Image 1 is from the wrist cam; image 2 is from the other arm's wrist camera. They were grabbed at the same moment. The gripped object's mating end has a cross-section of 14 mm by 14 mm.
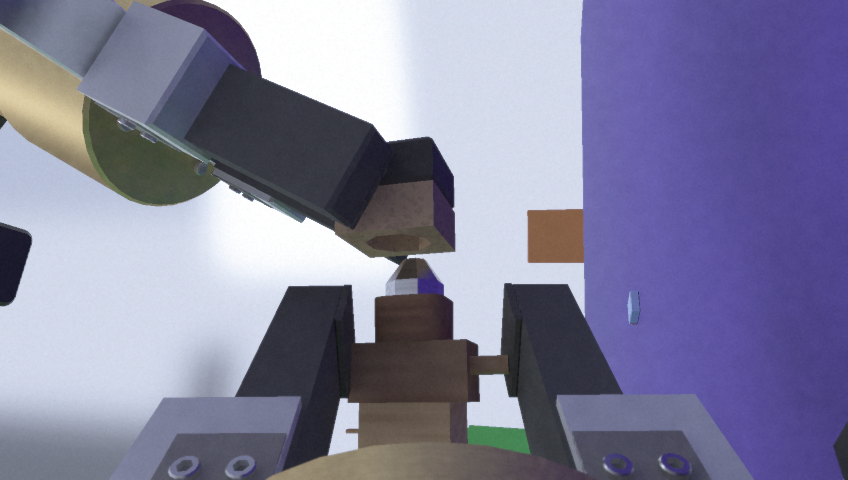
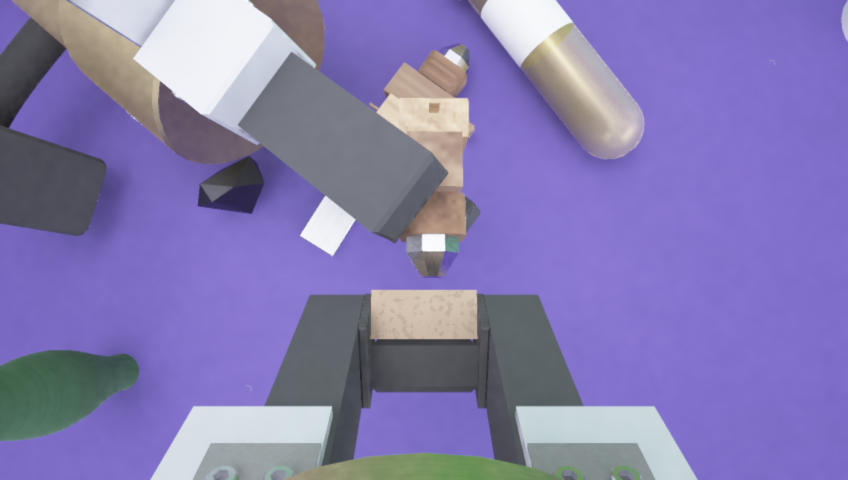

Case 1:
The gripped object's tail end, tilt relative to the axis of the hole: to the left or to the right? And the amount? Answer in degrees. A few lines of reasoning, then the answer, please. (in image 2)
Leading end at x=432, y=277
30 mm back along its center line: x=432, y=168
If it were straight, that would be at x=432, y=168
The difference has a component of 0.0 px to the left
At about 3.62 px/mm, that's 0.0 / 3.62 = 0.0 mm
Its tail end leans asin(0.0 / 30) = 0° that way
Answer: 0°
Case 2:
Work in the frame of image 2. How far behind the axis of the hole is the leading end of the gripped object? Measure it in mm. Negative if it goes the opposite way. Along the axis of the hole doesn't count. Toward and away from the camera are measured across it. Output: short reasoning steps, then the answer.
Image 2: leading end at x=432, y=277, hole at x=423, y=292
Image 1: leading end at x=414, y=260, hole at x=398, y=243
Let g be the gap along the axis, d the offset away from image 2's camera, and s the offset to the right in image 2
s ≈ 2.3 mm
In image 2 it looks 4.1 mm out along the axis: 1.0 g - 0.05 d = 4.1
In image 1 it looks 4.3 mm across the axis (right is positive): 0.96 d + 0.3 s = 4.3
Solving: g = 4.3 mm, d = 3.8 mm
Answer: 3.8
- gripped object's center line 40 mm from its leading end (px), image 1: x=414, y=421
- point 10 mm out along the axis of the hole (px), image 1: x=398, y=281
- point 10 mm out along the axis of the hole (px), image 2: x=423, y=254
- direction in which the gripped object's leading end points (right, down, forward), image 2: [0.00, 0.99, -0.14]
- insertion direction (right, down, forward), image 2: [0.00, 0.99, -0.14]
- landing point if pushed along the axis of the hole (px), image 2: x=432, y=293
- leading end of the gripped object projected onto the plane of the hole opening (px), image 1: x=414, y=244
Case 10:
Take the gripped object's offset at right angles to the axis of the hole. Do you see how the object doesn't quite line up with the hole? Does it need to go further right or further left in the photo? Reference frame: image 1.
It needs to go further left.
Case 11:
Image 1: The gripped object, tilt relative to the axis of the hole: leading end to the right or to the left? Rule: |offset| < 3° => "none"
none
